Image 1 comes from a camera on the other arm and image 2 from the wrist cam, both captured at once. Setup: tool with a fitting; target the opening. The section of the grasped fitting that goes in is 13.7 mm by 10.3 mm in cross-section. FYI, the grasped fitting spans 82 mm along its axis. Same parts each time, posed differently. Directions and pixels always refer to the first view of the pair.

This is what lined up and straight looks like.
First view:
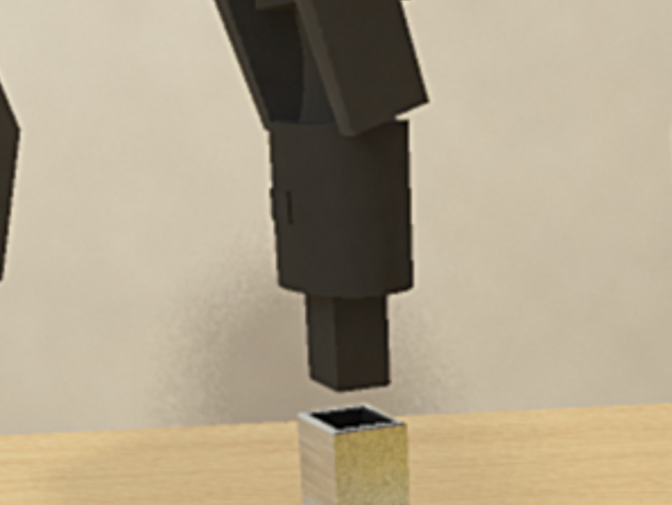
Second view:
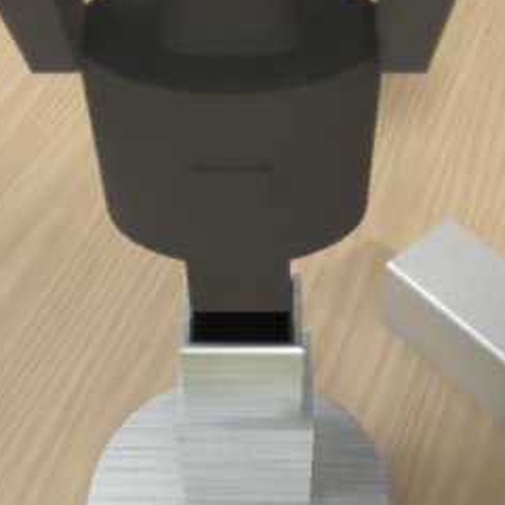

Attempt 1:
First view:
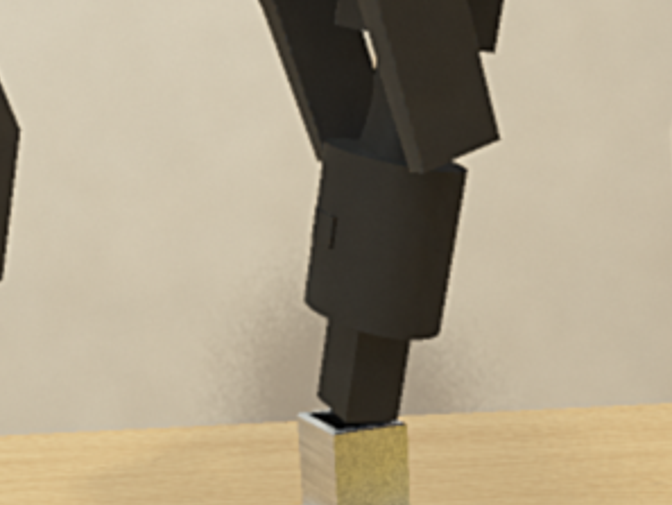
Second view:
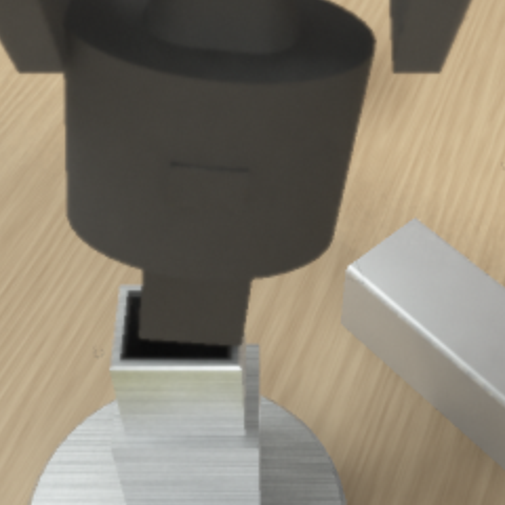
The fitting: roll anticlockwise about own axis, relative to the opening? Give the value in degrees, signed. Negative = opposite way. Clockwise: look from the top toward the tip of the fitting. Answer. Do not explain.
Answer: 0
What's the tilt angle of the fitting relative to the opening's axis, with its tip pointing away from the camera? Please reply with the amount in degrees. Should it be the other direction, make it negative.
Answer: 3
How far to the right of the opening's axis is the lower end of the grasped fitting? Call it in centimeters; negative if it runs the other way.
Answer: 0.10
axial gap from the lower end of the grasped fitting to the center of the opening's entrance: 0.17 cm

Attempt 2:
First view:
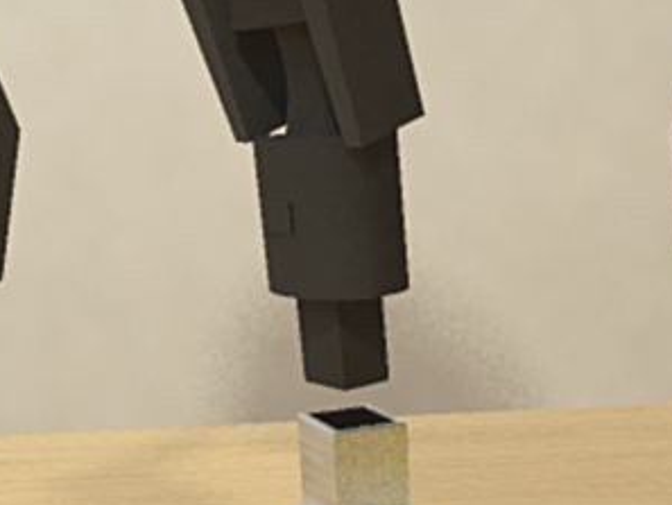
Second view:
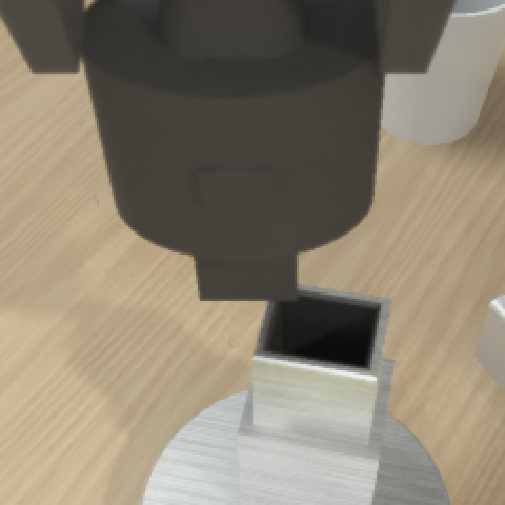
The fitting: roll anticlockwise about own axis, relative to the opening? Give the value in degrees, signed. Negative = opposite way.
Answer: 12
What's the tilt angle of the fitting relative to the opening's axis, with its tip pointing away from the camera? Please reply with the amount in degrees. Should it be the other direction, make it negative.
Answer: 1
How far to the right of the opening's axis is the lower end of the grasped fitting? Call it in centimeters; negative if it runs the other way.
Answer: -0.05
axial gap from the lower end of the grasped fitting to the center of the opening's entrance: 0.41 cm
